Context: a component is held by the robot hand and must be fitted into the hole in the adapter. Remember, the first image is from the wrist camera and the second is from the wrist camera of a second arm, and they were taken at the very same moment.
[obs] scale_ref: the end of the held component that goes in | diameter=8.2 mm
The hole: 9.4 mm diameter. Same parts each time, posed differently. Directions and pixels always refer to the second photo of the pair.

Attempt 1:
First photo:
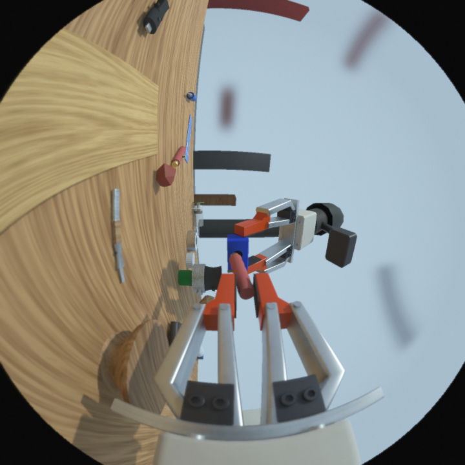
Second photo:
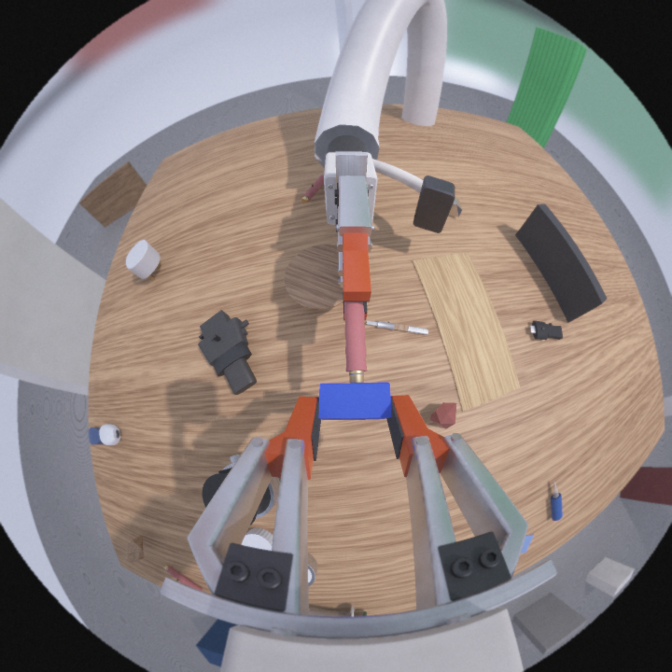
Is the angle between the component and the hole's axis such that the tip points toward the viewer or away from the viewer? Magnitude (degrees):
10° away
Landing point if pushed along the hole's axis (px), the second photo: [356, 387]

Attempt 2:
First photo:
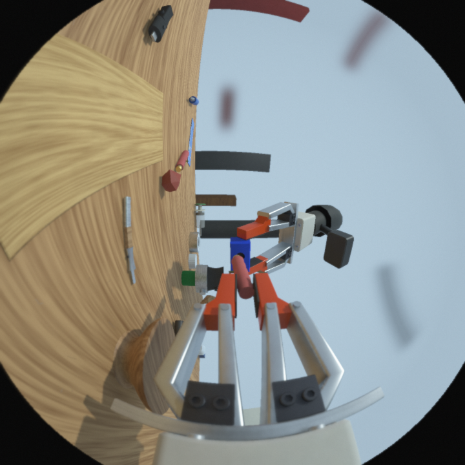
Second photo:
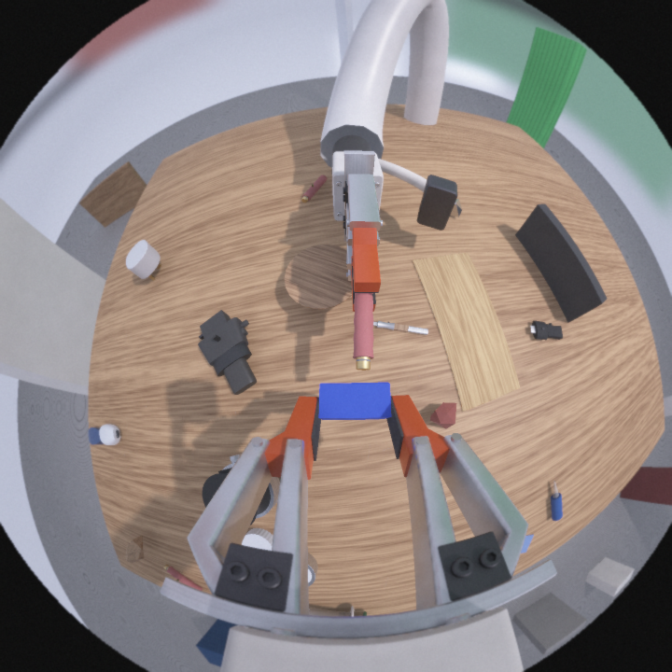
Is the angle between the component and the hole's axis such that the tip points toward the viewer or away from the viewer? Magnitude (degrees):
7° away
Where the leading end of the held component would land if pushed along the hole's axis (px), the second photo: [363, 387]

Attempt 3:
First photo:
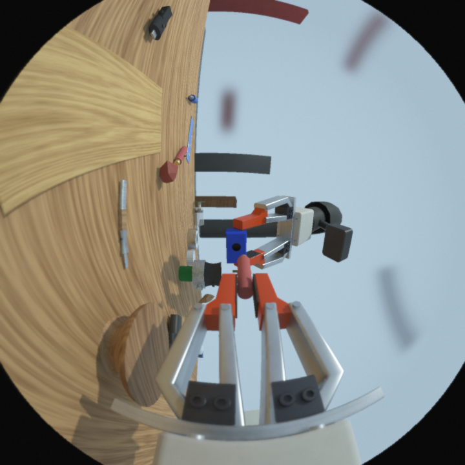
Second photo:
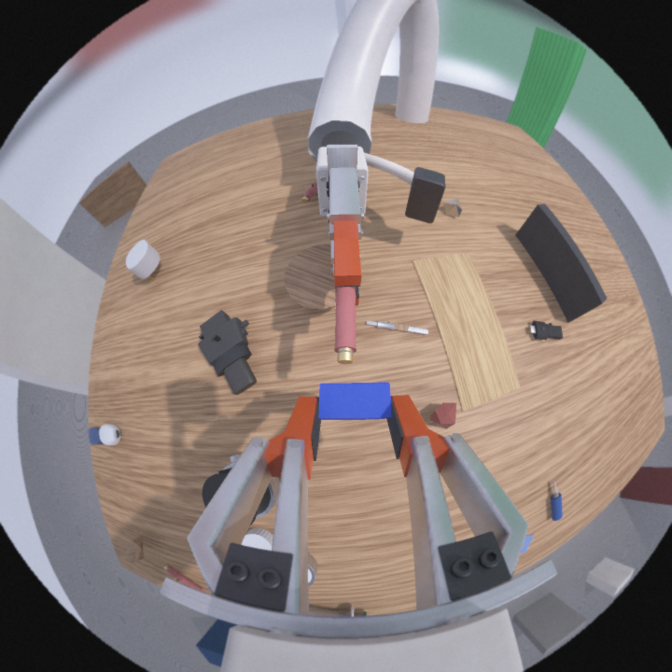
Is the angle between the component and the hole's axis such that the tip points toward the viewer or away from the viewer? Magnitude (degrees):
0°
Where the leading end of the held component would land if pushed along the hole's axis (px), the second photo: [345, 383]

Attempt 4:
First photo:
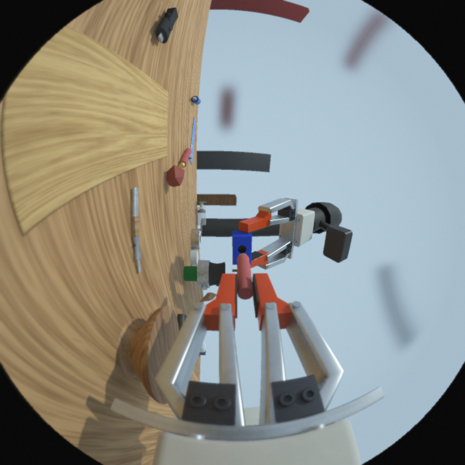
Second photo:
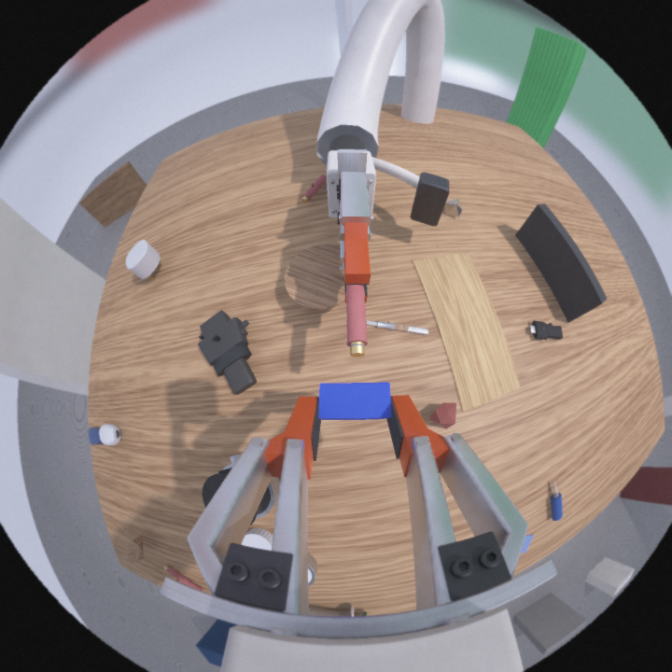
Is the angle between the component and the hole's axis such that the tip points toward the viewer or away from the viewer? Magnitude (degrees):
0°
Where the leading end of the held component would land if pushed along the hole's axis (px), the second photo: [358, 386]

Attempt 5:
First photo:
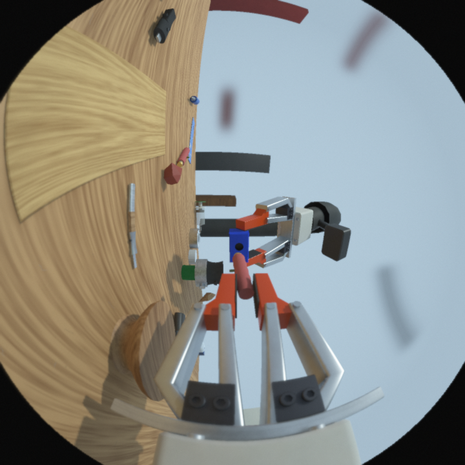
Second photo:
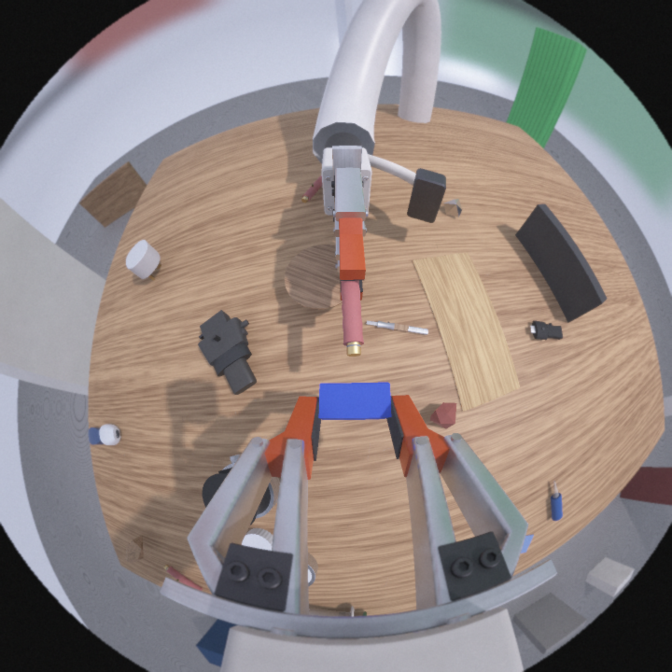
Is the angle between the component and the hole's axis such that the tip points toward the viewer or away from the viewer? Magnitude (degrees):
6° away
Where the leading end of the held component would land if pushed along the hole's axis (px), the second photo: [354, 386]

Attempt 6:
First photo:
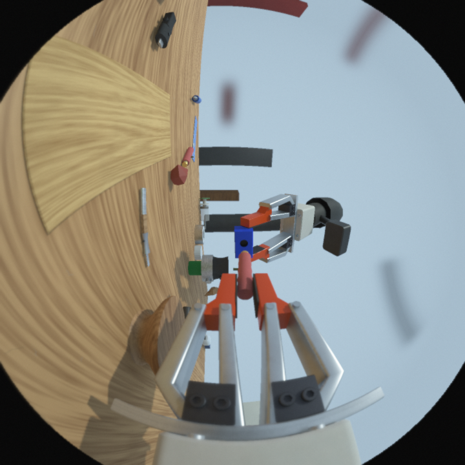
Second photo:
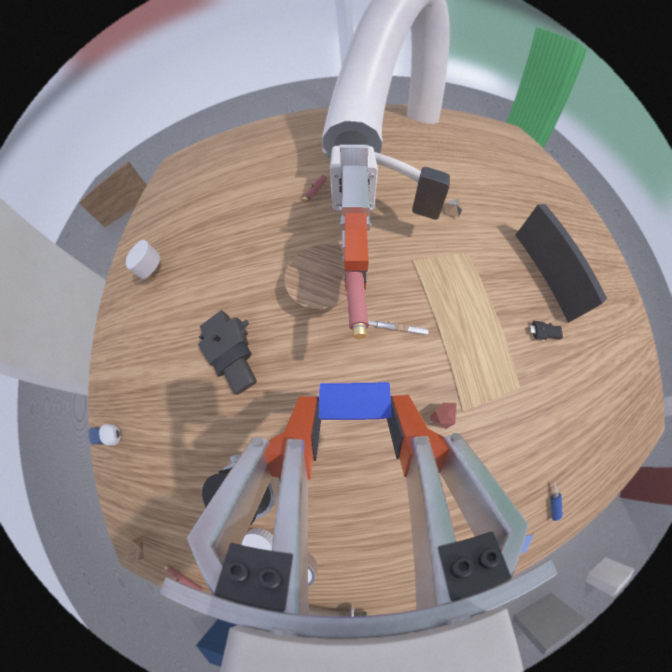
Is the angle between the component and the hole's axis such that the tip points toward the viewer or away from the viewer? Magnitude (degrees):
1° toward
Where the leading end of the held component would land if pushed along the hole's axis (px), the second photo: [361, 386]
